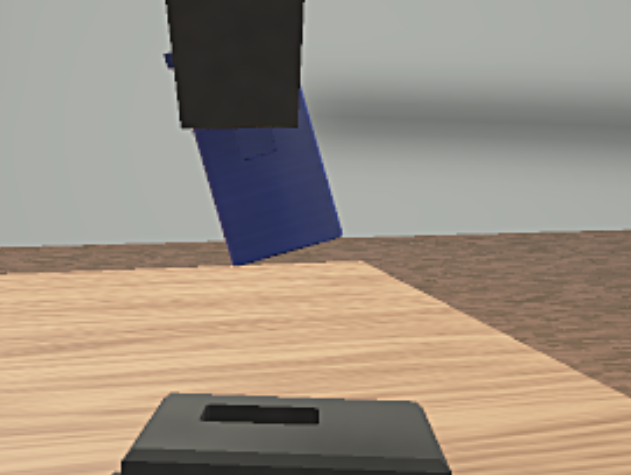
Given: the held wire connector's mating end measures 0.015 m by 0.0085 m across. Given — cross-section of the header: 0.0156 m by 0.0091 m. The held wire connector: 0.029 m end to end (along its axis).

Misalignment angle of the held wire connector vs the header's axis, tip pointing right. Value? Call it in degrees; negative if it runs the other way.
17.6
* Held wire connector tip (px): (288, 246)
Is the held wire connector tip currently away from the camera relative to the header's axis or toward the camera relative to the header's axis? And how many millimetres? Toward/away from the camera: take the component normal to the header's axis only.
Toward, 0.2 mm
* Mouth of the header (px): (260, 414)
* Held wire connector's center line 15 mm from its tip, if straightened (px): (291, 134)
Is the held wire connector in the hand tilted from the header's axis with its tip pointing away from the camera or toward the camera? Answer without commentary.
Away
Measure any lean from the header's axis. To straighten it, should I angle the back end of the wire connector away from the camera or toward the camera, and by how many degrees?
Away from the camera, 6.1 degrees
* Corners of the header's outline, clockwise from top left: (206, 403), (319, 407), (319, 425), (198, 421)
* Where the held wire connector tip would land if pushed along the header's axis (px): (283, 415)
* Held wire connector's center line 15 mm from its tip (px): (256, 139)
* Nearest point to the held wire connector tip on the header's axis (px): (265, 246)
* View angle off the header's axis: 75.6°
